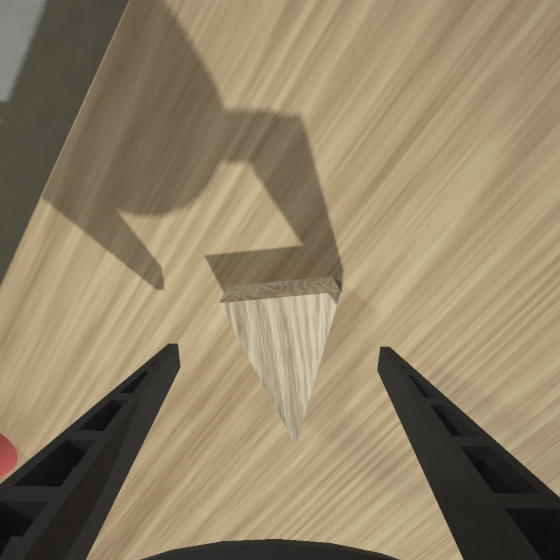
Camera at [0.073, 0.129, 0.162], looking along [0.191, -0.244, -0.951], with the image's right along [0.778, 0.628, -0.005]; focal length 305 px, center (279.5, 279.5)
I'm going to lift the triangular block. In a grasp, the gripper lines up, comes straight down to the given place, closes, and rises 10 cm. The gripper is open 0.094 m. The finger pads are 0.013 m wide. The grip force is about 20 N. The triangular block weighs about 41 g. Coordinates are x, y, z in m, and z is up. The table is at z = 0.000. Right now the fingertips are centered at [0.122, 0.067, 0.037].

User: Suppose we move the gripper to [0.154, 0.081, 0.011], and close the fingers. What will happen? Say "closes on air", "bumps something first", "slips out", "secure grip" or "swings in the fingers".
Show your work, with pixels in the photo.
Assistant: Open fingertips: [255, 343] and [424, 346]
Their height above the table: 0.011 m
Way in: a finger hits the triangular block at [246, 345].
Answer: bumps something first
